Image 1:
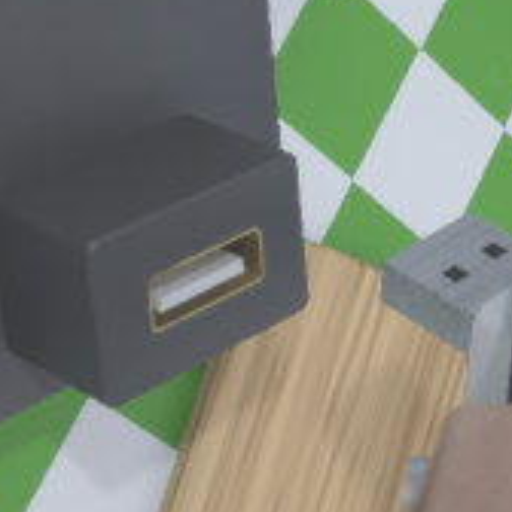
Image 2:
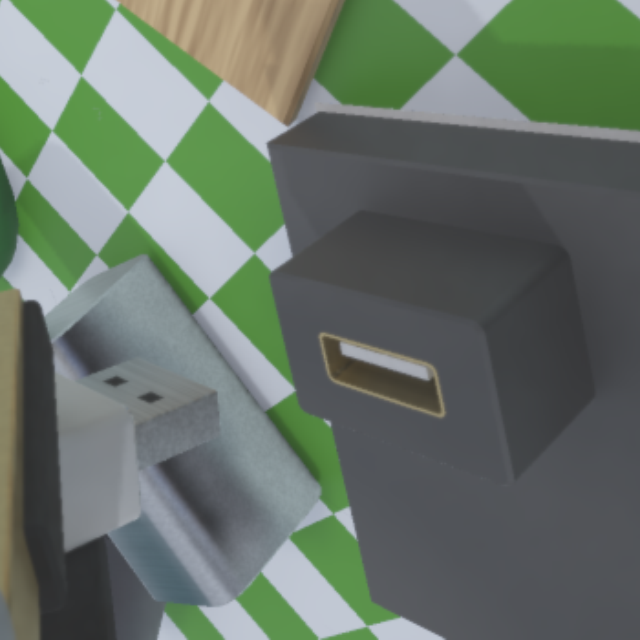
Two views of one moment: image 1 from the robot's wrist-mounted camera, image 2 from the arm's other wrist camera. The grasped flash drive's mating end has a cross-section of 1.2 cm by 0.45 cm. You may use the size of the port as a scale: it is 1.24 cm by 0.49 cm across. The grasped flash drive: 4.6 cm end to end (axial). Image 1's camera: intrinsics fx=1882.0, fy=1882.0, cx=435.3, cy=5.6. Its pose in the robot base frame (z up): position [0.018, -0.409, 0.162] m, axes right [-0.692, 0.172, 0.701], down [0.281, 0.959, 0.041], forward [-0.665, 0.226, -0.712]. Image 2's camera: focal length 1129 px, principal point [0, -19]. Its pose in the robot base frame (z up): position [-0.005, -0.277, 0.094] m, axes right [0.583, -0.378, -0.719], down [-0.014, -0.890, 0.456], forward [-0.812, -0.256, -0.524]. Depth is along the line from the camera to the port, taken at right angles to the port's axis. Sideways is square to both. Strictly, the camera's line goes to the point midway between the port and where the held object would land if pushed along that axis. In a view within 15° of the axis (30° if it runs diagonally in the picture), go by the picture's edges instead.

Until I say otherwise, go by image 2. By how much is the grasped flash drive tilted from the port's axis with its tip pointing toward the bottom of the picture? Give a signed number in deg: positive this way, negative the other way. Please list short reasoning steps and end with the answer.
Tip at [178, 394]
10 mm back along its center line: [100, 425]
If it were straight, that would be at [106, 447]
The difference has a component of 20.4 px toward the top of the picture
At about 11.2 px/mm, that's 20.4 / 11.2 = 1.8 mm
Its tail end leans asin(1.8 / 10) = 10° that way, so its tip points toward the bottom of the picture
Answer: 10
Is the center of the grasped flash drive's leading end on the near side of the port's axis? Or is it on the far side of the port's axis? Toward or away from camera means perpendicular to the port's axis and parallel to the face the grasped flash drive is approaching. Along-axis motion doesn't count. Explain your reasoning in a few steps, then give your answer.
Image 2: tip at [178, 394], port at [379, 373]
Image 1: tip at [424, 254], port at [207, 278]
Let g be the gap along the axis, d the offset away from image 2's camera, and s the offset downward in image 2
s ≈ -9.7 mm
In image 2 it looks 16.6 mm out along the axis: 0.76 g + 0.64 d + 0.03 s = 16.6
In image 1 it looks -10.1 mm across the axis (down is positive): -0.99 d - 0.15 s = -10.1
Solving: g = 12.4 mm, d = 11.7 mm
Answer: far side
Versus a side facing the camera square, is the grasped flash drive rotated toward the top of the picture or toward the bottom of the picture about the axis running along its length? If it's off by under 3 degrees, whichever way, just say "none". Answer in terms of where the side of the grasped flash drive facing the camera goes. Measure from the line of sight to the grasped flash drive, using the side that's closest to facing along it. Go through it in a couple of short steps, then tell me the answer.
Across its tip, its midline runs from [176, 372] to [180, 415]
Square to the camera, that would run from [169, 371] to [187, 416]
So it's rolled about 30° toward the bottom of the picture
Answer: down
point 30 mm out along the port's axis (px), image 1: [451, 392]
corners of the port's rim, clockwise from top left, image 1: [149, 280], [257, 228], [261, 277], [154, 330]
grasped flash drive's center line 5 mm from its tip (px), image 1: [466, 279]
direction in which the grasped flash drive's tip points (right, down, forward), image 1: [-0.75, -0.37, 0.55]
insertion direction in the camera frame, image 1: [-0.72, -0.20, 0.66]
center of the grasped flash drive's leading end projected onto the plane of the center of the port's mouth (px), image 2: [257, 335]
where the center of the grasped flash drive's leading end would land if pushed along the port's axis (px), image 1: [331, 217]
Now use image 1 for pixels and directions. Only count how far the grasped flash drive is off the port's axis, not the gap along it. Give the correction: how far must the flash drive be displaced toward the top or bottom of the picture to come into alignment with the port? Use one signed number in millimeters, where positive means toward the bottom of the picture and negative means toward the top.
+9.6 mm
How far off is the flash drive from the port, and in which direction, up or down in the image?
9.6 mm up
